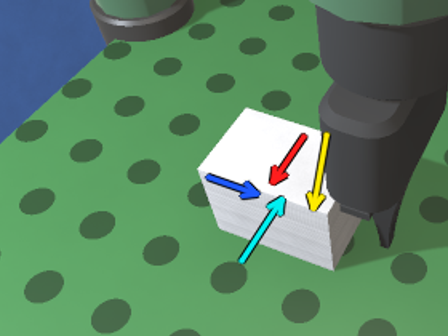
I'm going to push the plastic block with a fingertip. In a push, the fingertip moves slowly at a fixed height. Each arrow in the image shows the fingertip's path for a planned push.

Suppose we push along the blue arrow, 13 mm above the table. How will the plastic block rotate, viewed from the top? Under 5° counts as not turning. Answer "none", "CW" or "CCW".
none

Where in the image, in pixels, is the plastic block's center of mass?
(289, 189)

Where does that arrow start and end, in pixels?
From (208, 177) to (256, 194)
